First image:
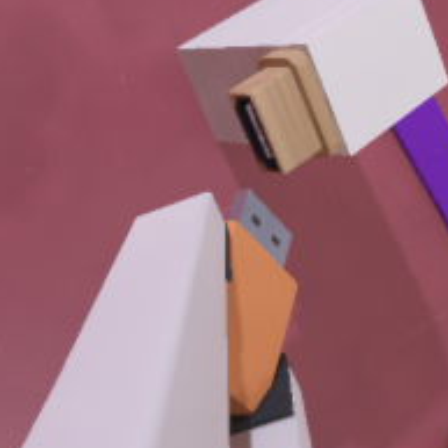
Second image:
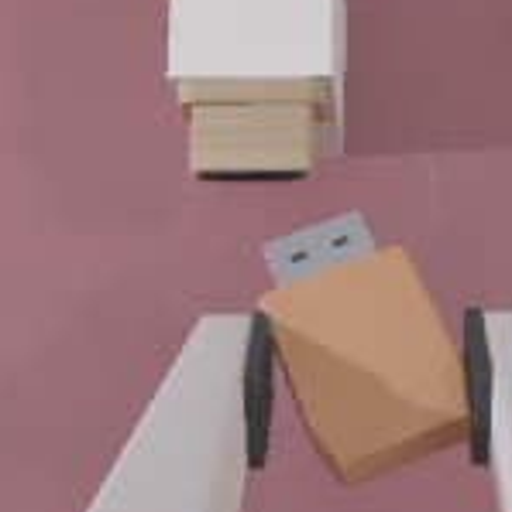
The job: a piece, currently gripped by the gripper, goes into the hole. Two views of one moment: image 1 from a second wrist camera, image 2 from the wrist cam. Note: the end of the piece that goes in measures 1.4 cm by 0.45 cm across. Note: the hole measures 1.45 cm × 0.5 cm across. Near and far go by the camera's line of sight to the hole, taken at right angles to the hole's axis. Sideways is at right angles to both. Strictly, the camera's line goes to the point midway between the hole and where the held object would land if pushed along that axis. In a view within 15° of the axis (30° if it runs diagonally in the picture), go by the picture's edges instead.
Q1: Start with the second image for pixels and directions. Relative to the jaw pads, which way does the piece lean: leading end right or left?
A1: left
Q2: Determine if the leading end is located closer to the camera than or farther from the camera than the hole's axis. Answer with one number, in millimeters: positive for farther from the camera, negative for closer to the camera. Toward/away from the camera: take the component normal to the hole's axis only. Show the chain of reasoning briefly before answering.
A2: The second image: leading end at (311, 235), hole at (252, 176)
The first image: leading end at (261, 213), hole at (255, 134)
Let g be the gap along the axis, d the offset away from the second image's camera, and s the offset to the right in the second image
s ≈ 8.5 mm
In the second image it looks 8.0 mm out along the axis: 0.97 g + 0.24 d - 0.01 s = 8.0
In the first image it looks 12.2 mm across the axis (down is positive): -0.46 d + 0.89 s = 12.2
Solving: g = 10.8 mm, d = -10.1 mm
=> -10.1
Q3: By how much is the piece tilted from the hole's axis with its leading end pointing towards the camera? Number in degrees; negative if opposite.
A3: -27
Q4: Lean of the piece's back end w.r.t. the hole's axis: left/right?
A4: right
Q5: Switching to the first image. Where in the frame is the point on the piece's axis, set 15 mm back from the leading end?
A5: (239, 284)
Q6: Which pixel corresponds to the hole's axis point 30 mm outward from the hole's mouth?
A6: (129, 218)
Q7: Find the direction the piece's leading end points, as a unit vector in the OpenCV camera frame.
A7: [0.25, -0.75, 0.62]
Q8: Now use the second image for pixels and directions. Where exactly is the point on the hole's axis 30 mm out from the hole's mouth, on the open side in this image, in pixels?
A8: (248, 381)
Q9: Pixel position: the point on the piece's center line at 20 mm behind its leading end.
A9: (362, 351)
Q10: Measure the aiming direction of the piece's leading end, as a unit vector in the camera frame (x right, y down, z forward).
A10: [-0.38, -0.69, 0.62]
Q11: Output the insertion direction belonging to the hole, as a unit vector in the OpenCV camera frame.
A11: [-0.01, -0.96, 0.28]
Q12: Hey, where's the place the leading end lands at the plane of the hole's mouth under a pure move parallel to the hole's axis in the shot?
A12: (312, 160)
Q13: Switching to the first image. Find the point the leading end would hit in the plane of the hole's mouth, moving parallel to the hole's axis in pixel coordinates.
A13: (304, 181)
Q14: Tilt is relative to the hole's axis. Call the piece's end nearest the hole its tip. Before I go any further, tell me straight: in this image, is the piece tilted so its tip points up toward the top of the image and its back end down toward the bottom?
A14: Yes
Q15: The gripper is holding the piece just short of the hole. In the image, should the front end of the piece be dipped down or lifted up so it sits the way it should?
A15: down
